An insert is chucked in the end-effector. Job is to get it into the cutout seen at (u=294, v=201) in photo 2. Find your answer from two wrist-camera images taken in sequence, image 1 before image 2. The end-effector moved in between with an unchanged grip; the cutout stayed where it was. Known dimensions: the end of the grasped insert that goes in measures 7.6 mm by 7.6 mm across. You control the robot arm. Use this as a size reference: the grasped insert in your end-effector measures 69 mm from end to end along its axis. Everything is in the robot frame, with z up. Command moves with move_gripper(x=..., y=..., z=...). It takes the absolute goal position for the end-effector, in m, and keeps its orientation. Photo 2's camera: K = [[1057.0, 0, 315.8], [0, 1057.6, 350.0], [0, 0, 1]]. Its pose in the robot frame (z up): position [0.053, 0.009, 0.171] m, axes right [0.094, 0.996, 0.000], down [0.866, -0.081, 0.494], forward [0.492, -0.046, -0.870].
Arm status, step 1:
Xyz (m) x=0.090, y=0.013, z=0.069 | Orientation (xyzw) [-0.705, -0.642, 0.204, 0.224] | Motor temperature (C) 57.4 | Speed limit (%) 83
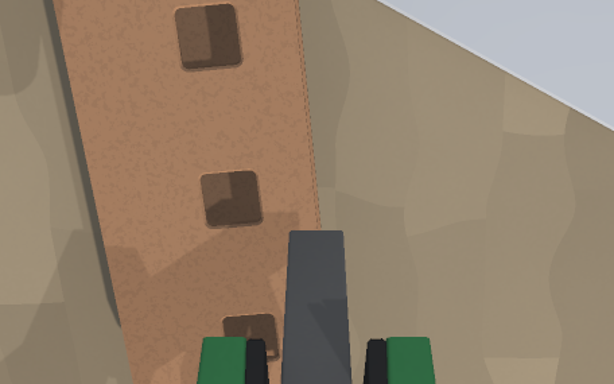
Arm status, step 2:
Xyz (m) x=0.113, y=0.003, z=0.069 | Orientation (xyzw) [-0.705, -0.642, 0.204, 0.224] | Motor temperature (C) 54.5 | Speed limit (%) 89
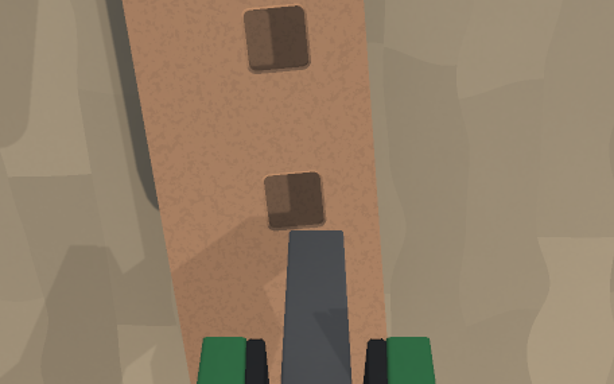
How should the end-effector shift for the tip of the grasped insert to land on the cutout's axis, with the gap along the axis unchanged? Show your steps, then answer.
Now at x=0.113, y=0.003, z=0.069
Move by x=-0.001, y=-0.003, z=0.000
x: 0.113 - 0.001 = 0.112
y: 0.003 - 0.003 = 0.000
z: 0.069 + 0.000 = 0.069
Answer: move_gripper(x=0.112, y=0.000, z=0.069)
